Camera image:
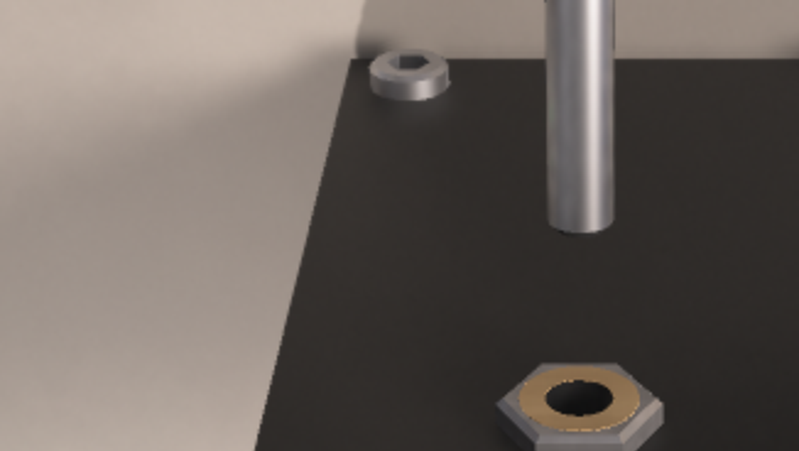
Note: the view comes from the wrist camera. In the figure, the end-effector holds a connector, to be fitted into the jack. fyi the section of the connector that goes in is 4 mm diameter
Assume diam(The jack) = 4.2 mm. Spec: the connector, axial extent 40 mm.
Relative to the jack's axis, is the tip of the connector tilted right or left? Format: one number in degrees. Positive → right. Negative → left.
0
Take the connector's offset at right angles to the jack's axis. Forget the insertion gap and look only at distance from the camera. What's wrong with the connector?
Too far from the camera.
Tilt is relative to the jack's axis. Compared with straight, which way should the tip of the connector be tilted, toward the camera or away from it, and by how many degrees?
Away from the camera, 4°
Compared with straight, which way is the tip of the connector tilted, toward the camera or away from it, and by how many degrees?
Toward the camera, 4°
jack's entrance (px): (579, 398)
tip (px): (580, 228)
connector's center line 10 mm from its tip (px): (580, 67)
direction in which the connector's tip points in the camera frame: [0.00, 0.83, 0.56]
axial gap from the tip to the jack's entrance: 8.2 mm
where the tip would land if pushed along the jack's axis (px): (580, 345)
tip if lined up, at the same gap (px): (579, 278)
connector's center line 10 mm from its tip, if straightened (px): (580, 71)
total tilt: 4 degrees
